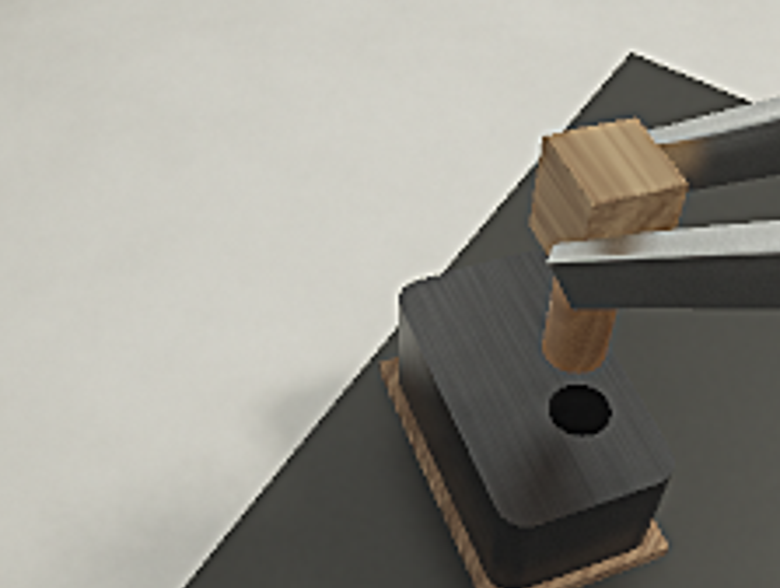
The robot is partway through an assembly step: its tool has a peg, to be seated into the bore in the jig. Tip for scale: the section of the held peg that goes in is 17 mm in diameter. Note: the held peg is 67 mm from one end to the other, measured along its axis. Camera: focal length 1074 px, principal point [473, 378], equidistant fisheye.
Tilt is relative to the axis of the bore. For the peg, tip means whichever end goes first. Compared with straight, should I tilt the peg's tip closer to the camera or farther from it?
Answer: Farther from the camera.
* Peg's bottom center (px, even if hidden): [573, 353]
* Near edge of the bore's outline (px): [574, 435]
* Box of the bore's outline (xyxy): [548, 384, 611, 436]
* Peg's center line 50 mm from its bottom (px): [603, 214]
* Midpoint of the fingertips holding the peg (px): [585, 222]
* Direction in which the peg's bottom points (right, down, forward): [-0.07, 0.62, 0.78]
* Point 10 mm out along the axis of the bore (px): [585, 388]
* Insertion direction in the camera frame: [-0.06, 0.60, 0.80]
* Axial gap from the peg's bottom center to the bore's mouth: 23 mm
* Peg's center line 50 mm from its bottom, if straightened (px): [601, 218]
